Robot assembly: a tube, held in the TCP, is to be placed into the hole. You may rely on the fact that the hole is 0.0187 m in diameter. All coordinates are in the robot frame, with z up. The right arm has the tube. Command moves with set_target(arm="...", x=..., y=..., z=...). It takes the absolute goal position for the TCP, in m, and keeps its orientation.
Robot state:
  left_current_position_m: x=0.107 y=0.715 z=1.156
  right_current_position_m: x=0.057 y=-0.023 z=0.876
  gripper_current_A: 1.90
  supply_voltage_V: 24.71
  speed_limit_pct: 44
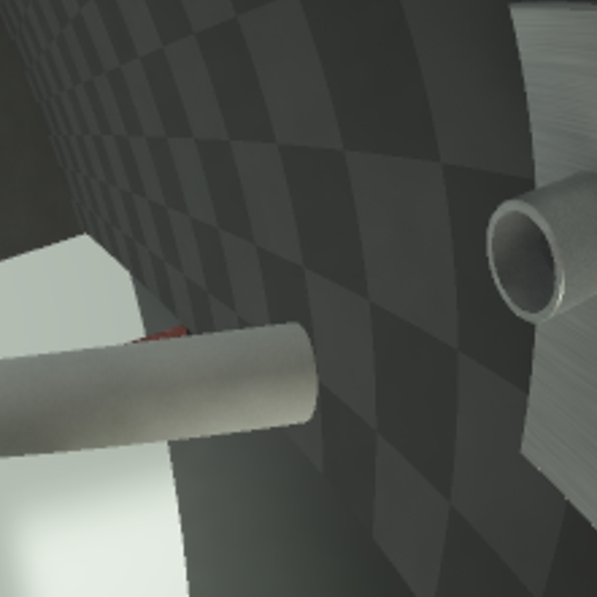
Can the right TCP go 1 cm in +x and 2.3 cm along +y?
set_target(arm="right", x=0.067, y=0.000, z=0.876)
